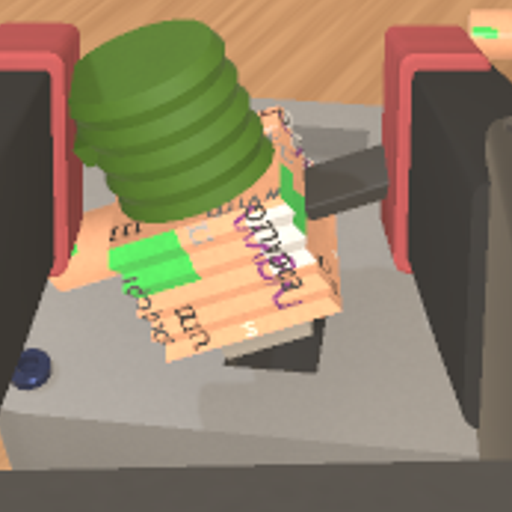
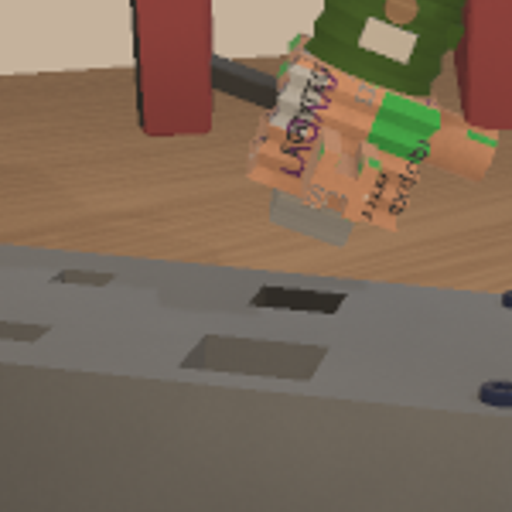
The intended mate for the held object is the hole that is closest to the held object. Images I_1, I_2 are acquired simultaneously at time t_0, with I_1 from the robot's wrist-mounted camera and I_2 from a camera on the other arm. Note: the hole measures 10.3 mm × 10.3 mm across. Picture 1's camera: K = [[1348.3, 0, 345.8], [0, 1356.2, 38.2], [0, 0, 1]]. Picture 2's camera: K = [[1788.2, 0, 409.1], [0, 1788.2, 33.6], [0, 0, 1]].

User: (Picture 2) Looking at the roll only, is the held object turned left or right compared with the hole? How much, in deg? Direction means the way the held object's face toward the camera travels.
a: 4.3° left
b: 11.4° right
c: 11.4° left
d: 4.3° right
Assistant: b
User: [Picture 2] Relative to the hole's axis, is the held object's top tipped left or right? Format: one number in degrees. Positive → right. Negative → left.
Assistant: 17.4
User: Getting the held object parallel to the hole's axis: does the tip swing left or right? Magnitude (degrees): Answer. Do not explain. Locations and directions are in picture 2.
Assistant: Right, 17.4°
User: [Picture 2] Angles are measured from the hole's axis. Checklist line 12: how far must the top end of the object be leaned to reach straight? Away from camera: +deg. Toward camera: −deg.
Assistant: 6.2°
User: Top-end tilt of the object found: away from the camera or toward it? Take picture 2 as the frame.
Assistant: The top end is tilted 6.2° toward the camera.
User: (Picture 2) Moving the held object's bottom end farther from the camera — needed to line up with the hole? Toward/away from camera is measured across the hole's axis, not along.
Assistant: No
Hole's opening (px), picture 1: (277, 331)
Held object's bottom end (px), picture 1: (270, 314)
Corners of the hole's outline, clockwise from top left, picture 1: (242, 293), (326, 300), (314, 371), (226, 363)
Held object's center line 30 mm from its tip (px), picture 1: (163, 113)
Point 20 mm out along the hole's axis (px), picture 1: (266, 216)
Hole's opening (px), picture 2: (298, 299)
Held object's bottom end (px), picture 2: (305, 223)
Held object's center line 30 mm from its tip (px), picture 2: (393, 8)
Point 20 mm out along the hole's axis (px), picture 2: (309, 142)
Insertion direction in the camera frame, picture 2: [-0.08, 0.99, 0.09]
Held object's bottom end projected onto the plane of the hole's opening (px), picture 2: (300, 291)
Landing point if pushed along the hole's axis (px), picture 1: (274, 363)
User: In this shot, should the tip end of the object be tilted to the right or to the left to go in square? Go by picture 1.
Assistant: It should be tilted to the left.
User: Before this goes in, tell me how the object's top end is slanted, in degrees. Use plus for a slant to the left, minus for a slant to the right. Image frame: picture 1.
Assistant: +16.8°
